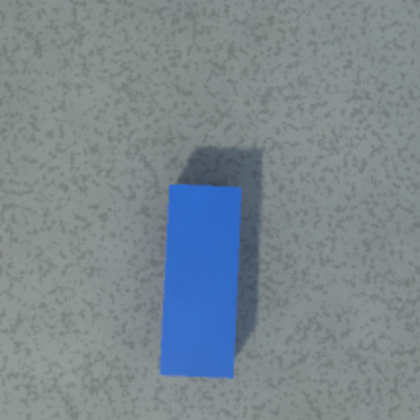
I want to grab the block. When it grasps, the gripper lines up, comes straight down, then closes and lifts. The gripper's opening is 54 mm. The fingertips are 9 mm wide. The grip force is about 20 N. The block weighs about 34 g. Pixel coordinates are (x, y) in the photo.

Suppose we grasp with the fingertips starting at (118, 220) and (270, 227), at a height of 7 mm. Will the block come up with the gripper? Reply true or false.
true
